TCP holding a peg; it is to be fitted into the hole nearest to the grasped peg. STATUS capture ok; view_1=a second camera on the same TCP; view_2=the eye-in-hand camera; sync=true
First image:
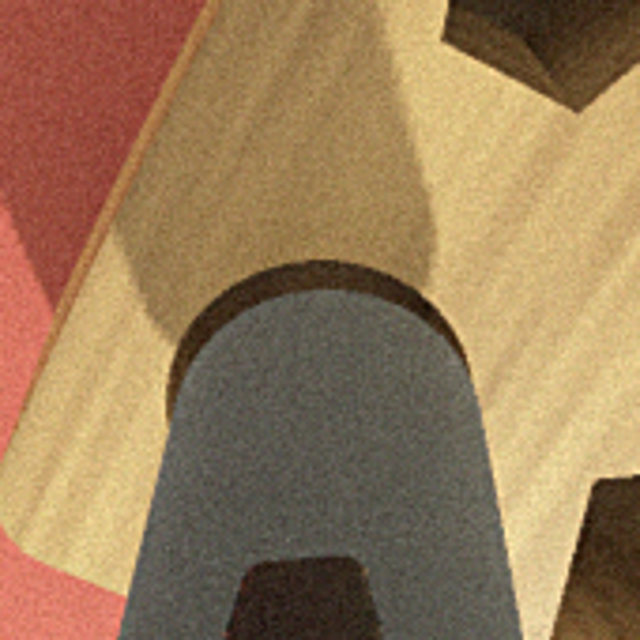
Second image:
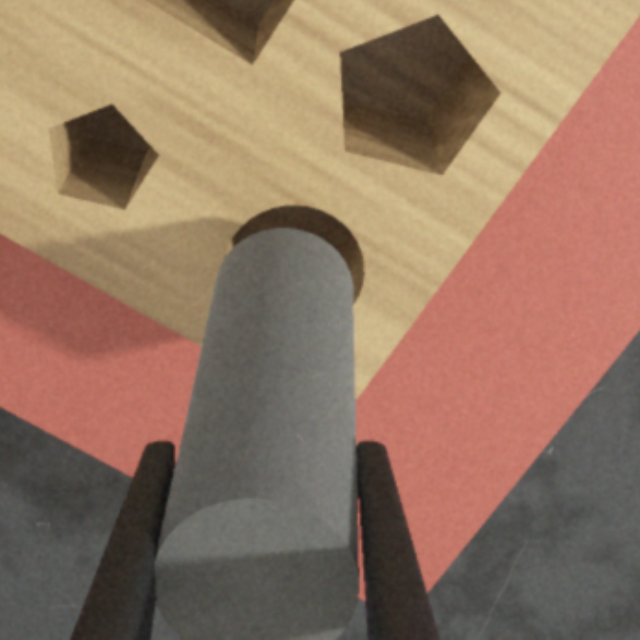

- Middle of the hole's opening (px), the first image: (319, 404)
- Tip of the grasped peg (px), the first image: (327, 435)
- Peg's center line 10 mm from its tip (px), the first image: (326, 487)
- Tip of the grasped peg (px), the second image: (284, 291)
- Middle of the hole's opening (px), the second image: (293, 271)
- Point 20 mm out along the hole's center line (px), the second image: (293, 318)
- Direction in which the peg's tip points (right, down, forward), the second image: [0.03, -0.37, 0.93]
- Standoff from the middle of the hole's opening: 10.3 mm
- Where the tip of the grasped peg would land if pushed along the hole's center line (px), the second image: (284, 268)
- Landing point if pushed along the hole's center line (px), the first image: (325, 386)
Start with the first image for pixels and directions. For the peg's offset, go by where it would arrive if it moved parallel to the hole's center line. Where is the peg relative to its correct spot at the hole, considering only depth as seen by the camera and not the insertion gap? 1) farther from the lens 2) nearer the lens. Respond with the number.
2
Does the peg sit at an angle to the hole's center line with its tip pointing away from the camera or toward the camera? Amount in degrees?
2° away
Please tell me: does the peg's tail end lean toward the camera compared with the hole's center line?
Yes
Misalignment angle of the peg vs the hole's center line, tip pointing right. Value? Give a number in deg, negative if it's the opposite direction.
2
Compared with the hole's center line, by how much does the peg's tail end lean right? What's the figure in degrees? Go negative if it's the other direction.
-2
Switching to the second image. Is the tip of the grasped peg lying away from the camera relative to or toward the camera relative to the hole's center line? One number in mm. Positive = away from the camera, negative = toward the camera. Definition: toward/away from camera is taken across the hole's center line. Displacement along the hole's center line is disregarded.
-0.6
